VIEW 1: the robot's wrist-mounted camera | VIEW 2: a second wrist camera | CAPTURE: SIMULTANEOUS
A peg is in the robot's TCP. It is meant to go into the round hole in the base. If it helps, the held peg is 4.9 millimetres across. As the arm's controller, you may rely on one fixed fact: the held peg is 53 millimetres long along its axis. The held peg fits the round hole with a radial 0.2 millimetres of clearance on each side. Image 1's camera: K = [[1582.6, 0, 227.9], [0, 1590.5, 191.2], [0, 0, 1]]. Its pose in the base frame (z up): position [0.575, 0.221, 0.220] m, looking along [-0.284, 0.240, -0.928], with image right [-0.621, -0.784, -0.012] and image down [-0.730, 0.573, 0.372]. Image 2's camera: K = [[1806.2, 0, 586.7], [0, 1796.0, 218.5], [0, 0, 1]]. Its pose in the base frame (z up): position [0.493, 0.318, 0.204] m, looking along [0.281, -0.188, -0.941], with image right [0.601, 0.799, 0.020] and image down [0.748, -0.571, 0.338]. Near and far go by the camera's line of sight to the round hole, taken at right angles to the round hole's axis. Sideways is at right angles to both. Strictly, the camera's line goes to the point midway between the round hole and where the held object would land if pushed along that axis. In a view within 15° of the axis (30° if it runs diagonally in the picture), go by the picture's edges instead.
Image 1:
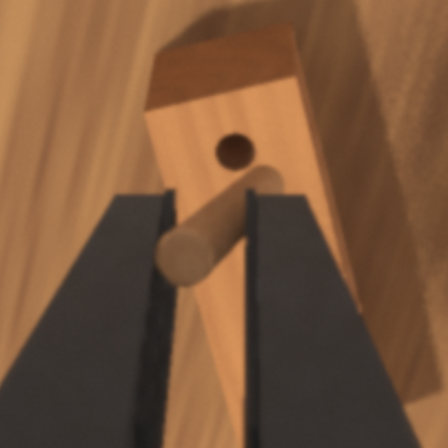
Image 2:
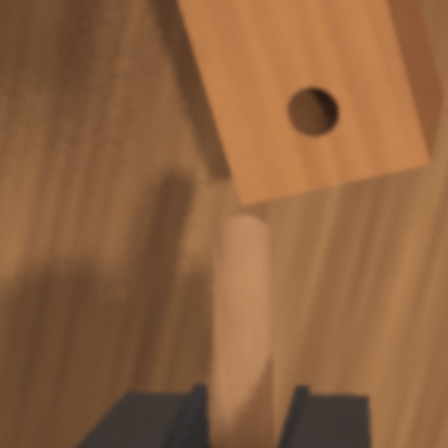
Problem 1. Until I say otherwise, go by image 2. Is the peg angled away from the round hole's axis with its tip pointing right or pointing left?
left

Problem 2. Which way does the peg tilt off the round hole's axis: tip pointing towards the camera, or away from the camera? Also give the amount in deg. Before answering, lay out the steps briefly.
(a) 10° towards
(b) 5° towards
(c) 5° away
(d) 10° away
Tip at (243, 235)
20 mm back along its center line: (242, 375)
If it were straight, that would be at (204, 321)
The difference has a component of 39.6 px away from the camera
At about 11.23 px/mm, that's 39.6 / 11.23 = 3.5 mm
Its back end leans asin(3.5 / 20) = 10° that way, so its tip points towards the camera
So: a

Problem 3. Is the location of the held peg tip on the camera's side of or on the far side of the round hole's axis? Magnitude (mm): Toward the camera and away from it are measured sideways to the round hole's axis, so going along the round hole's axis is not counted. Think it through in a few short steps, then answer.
Image 2: tip at (243, 235), round hole at (313, 112)
Image 1: tip at (263, 185), round hole at (235, 152)
Let g be the gap along the axis, d the offset away from image 2's camera, and s the offset to the right in image 2
s ≈ -1.2 mm
In image 2 it looks 12.8 mm out along the axis: 0.31 g + 0.95 d + 0.01 s = 12.8
In image 1 it looks 3.8 mm out along the axis: 0.35 g - 0.86 d - 0.37 s = 3.8
Solving: g = 23.7 mm, d = 5.7 mm
So: far side, 5.7 mm

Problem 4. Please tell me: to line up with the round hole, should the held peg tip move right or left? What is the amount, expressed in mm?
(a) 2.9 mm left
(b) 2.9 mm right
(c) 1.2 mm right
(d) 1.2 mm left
c
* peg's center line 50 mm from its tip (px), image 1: (188, 253)
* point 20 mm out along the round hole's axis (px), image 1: (234, 211)
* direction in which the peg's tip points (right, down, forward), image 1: [0.15, -0.12, 0.98]
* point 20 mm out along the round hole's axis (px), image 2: (286, 173)
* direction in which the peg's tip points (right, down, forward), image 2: [-0.15, -0.57, 0.81]
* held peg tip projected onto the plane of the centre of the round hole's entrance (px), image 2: (280, 155)
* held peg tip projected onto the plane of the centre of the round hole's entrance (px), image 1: (262, 117)

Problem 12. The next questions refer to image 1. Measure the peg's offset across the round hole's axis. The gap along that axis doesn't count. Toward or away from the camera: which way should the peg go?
Away from the camera

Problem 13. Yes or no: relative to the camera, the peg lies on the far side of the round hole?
No
